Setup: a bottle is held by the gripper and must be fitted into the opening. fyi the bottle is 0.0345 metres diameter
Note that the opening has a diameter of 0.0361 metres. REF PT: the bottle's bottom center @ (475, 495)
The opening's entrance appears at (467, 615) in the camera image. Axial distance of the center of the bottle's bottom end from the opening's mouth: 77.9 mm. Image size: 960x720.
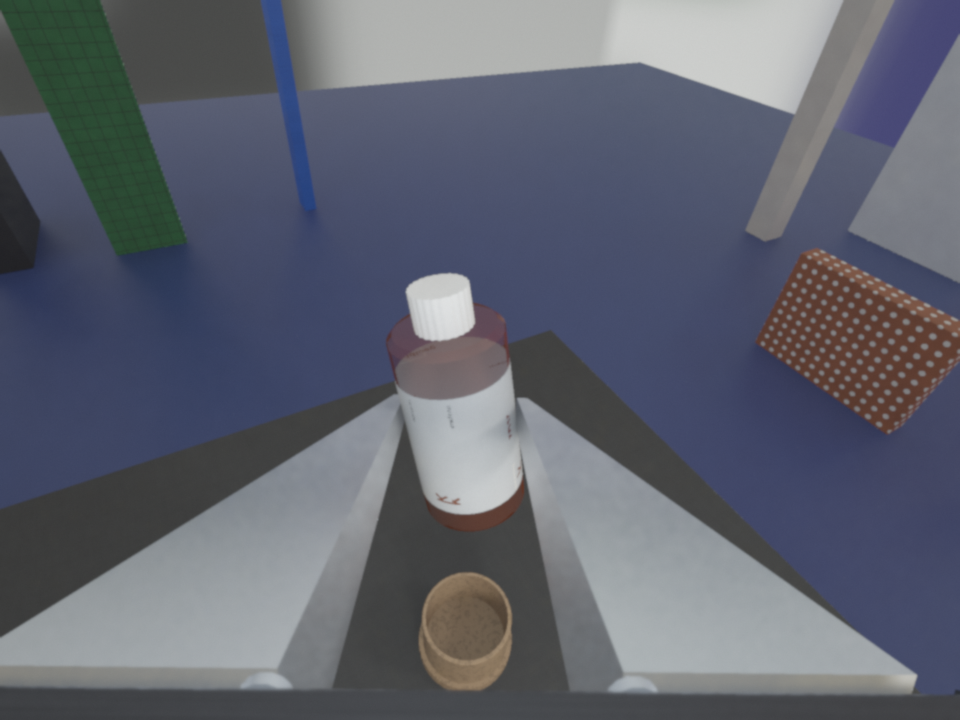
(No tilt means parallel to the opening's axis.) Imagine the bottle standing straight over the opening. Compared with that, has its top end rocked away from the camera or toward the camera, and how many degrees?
Away from the camera, 10 degrees.
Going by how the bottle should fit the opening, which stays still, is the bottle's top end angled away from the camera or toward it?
The top end is angled 10 degrees away from the camera.
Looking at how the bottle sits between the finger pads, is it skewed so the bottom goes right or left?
Right
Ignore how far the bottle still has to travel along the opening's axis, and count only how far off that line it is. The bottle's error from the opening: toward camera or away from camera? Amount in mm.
Away from camera, 9.1 mm.
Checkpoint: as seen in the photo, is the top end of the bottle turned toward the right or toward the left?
left
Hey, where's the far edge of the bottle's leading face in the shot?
(479, 465)
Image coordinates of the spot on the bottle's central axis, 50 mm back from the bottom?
(454, 377)
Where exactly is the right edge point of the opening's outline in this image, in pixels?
(508, 618)
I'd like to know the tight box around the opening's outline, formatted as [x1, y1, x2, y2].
[425, 575, 508, 660]
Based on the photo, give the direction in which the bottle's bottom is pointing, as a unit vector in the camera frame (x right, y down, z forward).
[0.12, 0.85, 0.52]
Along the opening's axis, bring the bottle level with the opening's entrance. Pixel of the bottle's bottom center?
(468, 594)
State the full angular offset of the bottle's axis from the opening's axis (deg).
14°
